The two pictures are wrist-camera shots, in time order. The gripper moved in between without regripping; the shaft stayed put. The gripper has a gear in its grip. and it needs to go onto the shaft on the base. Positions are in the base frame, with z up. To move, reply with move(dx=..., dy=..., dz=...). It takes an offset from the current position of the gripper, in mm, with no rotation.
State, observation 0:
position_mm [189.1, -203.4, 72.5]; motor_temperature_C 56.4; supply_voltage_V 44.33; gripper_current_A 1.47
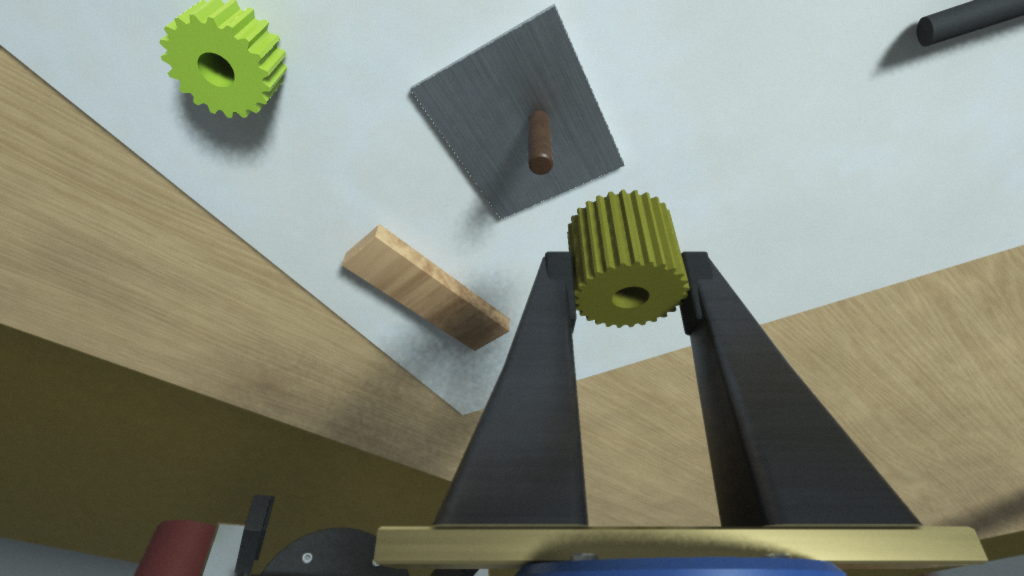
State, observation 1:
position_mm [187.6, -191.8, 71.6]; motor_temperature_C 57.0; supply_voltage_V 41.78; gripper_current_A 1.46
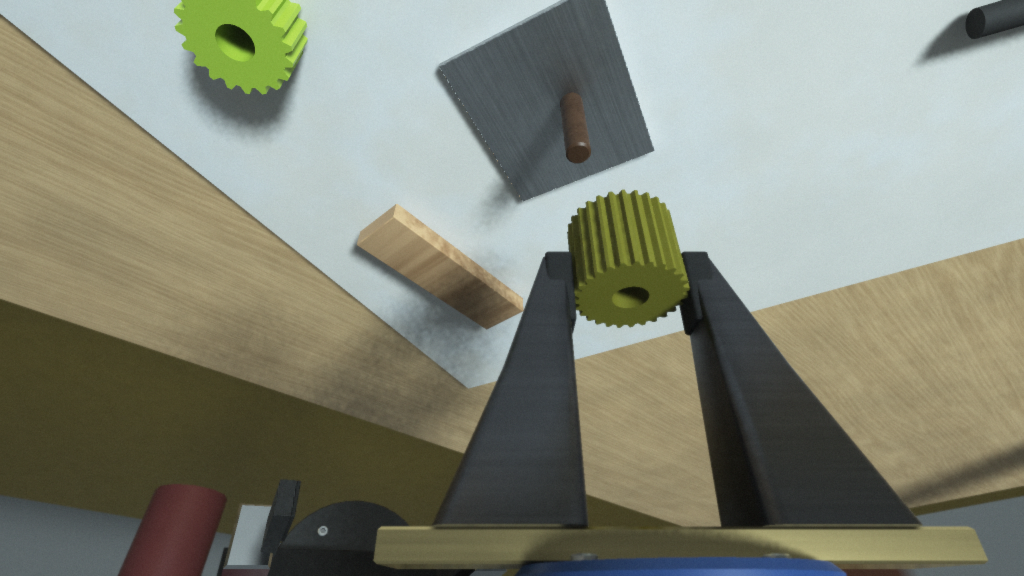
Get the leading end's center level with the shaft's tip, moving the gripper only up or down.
move(dx=0.0, dy=0.0, dz=-27.6)
